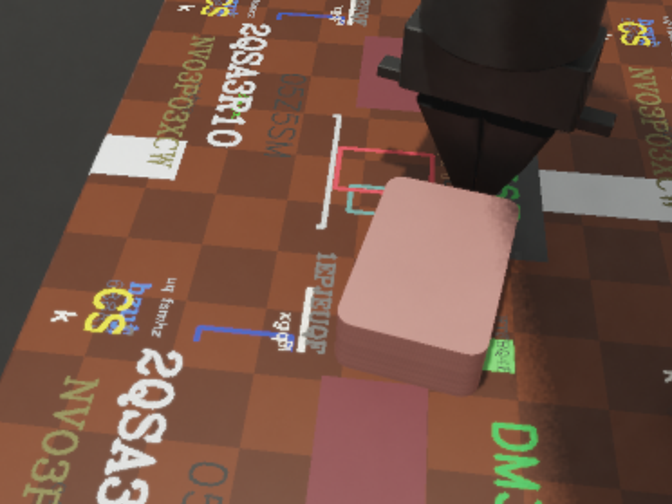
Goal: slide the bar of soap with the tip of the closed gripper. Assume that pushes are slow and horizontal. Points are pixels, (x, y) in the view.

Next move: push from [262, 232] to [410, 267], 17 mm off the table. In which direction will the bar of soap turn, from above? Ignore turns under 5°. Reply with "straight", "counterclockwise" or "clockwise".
straight
